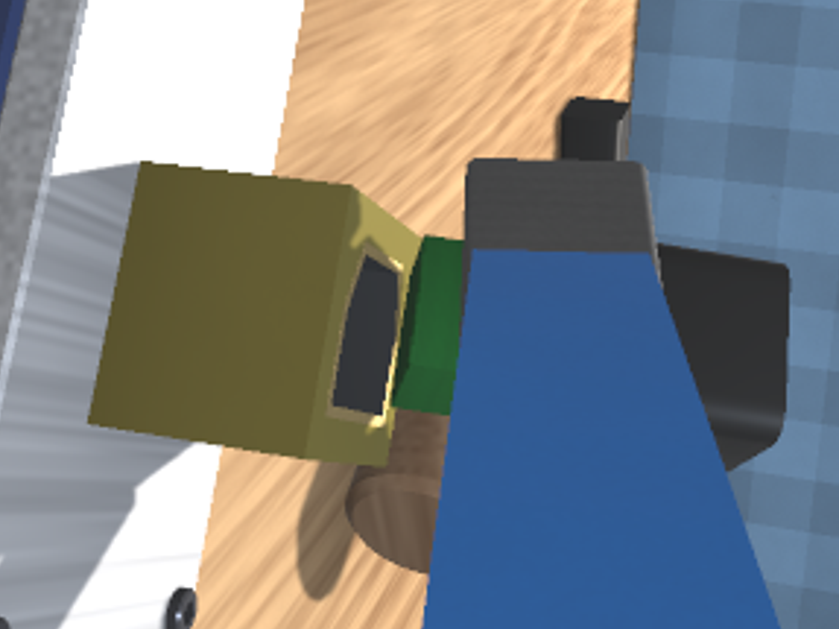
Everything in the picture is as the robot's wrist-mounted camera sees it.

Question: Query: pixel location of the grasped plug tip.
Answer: (407, 319)
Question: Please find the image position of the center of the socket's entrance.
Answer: (370, 337)
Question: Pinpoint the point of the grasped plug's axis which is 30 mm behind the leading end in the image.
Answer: (686, 363)
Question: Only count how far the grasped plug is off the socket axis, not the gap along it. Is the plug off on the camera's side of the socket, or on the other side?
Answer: the other side
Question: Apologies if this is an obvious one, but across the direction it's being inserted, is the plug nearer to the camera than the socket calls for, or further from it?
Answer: further
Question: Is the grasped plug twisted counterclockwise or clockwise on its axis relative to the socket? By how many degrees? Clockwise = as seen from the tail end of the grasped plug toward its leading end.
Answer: Clockwise, 12 degrees
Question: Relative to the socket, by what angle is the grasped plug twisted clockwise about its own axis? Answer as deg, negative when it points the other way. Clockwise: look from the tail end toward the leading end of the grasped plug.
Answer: 12
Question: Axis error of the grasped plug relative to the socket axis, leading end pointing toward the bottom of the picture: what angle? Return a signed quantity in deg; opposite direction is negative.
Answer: -1
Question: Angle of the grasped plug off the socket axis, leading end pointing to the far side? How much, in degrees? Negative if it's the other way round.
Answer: -18
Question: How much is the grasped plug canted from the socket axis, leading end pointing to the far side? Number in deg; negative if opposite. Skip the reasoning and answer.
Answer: -18
